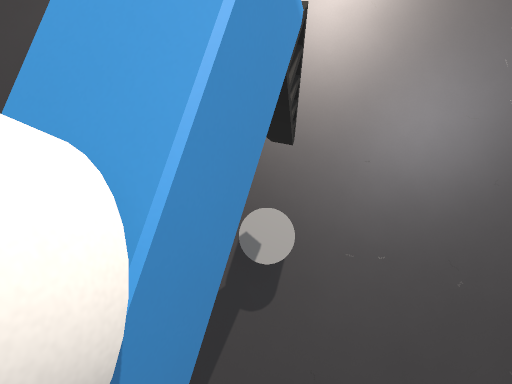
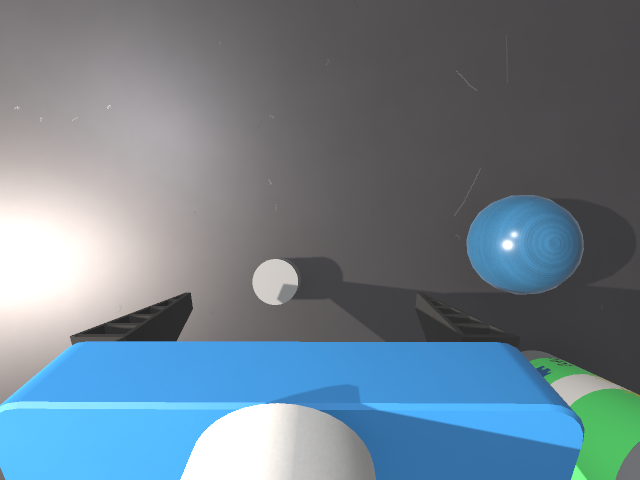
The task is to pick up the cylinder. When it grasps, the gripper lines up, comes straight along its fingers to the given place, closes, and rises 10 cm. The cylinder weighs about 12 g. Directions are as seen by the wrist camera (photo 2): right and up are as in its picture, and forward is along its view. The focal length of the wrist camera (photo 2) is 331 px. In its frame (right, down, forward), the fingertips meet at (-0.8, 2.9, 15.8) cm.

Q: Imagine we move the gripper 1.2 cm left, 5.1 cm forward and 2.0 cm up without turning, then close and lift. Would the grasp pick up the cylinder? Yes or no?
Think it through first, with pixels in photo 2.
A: Open fingertips: (203, 254) and (372, 253)
Their height above the table: 0.7 cm
Way in: clear.
The fingers overlap it by 1.8 cm from their tips.
Width at the pads: 2.5 cm
Once gripped, the pads press on it about 5° from head-on.
Weight: about 12 g
Center of mass: (278, 280)
The pads can hold that.
Answer: Yes
